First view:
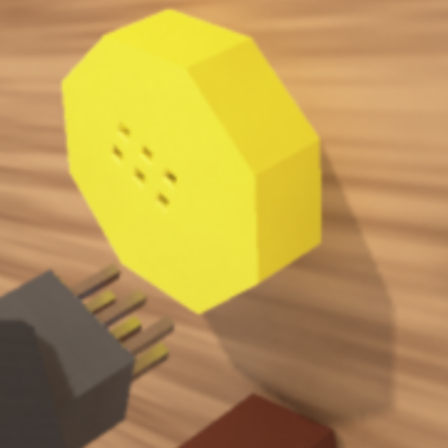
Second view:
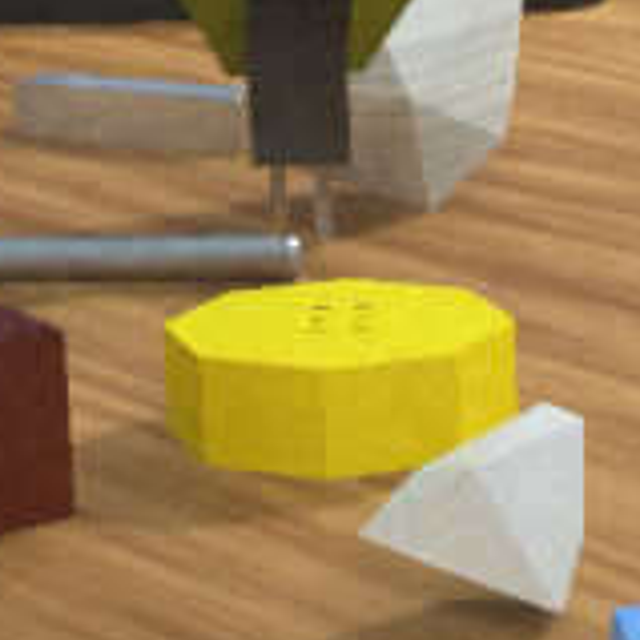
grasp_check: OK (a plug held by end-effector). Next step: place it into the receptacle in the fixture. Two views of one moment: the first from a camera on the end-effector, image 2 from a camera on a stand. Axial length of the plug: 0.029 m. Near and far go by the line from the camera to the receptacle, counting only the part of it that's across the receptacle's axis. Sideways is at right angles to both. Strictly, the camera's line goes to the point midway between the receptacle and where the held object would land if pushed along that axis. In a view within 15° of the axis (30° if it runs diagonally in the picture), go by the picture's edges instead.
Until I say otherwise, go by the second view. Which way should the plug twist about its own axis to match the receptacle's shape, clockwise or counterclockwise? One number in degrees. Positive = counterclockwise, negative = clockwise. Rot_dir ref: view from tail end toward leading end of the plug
-8
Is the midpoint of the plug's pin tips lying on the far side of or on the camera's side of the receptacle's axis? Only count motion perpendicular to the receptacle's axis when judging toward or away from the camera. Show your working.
The second view: leading end at (301, 227), receptacle at (338, 318)
The first view: leading end at (139, 310), receptacle at (142, 165)
Let g be the gap along the axis, d the offset away from the second view's camera, and s the offset to the right in the second view
s ≈ -3.9 mm
In the second view it looks 10.7 mm out along the axis: 0.97 g + 0.25 d = 10.7
In the first view it looks 16.1 mm across the axis (down is positive): -0.83 d - 0.56 s = 16.1
Solving: g = 15.4 mm, d = -16.8 mm
=> camera's side
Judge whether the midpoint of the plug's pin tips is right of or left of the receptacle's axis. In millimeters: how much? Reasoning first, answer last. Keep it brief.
Leading end at (301, 227), receptacle at (338, 318)
Gap along the axis ≈ 15.5 mm
Pushed straight in, it lands at (307, 355)
Its miss has a component of 32.5 px left
Scale that way ≈ 8.39 px/mm
Offset = 32.5 / 8.39 = 3.9 mm
=> left, 3.9 mm
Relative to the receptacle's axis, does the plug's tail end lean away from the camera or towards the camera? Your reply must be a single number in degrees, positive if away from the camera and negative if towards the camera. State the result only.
0
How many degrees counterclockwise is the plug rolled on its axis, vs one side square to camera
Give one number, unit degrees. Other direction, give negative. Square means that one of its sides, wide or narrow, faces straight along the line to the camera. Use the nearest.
+2
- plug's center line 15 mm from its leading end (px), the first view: (51, 364)
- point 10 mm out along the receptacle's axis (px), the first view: (91, 191)
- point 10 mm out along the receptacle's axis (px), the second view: (335, 238)
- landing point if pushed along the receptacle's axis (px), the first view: (220, 260)
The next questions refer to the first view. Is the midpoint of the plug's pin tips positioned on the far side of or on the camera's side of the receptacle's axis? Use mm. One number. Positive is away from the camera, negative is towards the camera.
-5.3
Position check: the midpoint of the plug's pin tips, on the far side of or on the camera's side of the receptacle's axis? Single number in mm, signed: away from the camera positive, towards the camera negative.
-5.3
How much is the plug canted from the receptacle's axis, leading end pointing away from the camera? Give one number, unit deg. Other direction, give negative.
0
